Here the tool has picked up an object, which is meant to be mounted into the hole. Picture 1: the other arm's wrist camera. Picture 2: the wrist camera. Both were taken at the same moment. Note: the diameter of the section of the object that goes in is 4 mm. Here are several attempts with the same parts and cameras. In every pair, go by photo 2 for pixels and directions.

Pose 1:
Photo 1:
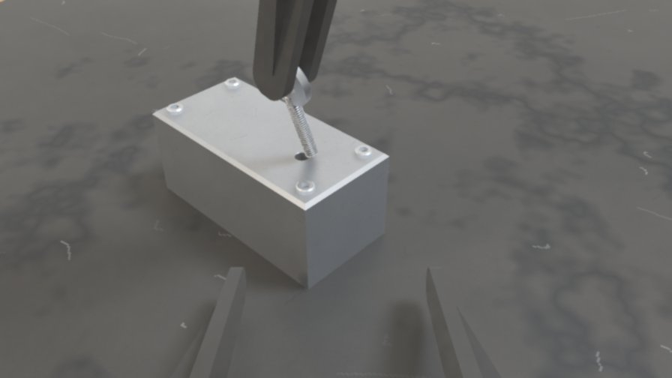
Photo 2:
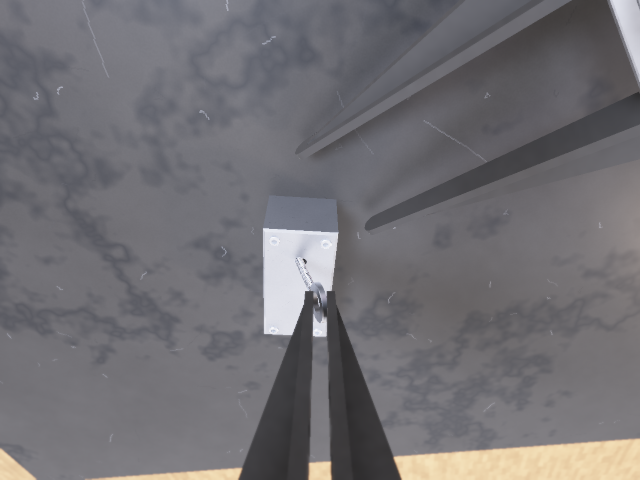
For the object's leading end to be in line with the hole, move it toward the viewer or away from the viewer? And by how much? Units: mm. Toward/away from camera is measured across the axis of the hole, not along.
away, 2.1 mm
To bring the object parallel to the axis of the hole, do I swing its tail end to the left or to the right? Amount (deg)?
left, 18.7°
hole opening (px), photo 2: [302, 262]
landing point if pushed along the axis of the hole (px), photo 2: [298, 258]

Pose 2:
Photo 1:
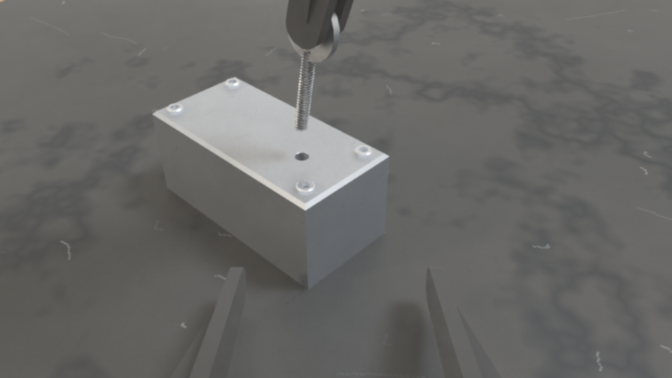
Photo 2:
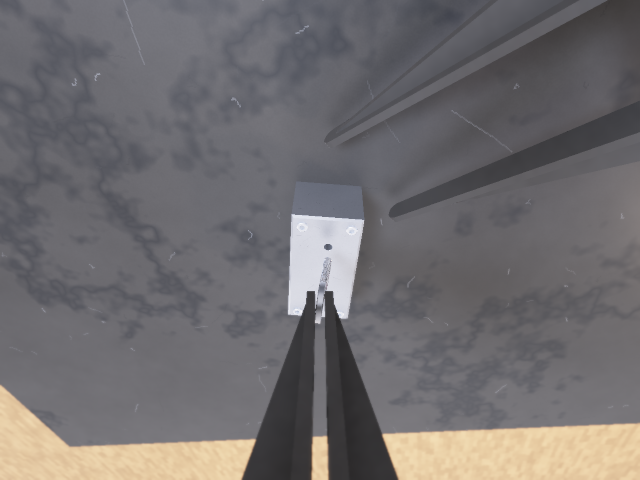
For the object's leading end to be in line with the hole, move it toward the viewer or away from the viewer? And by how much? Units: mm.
away, 0.1 mm
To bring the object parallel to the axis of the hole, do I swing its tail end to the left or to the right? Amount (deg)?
right, 5.4°
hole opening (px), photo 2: [328, 247]
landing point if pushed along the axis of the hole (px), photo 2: [328, 247]

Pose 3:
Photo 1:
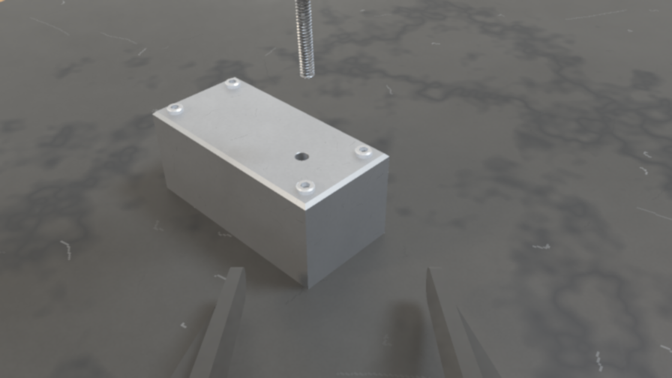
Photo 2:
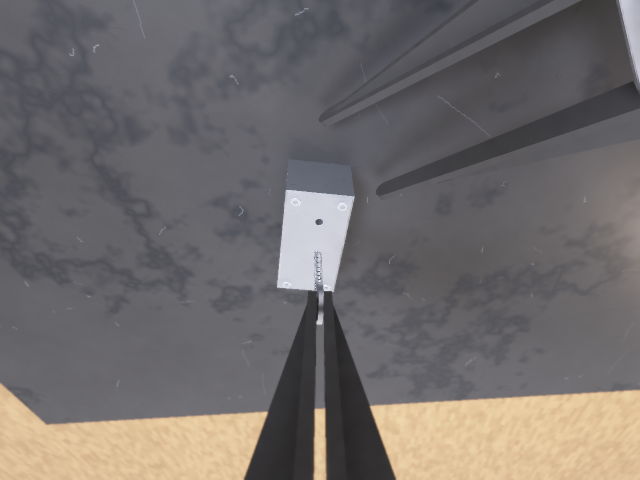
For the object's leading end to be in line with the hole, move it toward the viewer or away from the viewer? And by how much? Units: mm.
away, 2.2 mm
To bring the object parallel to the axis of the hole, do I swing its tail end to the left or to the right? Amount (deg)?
left, 0.8°
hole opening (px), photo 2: [319, 222]
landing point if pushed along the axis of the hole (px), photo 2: [317, 219]
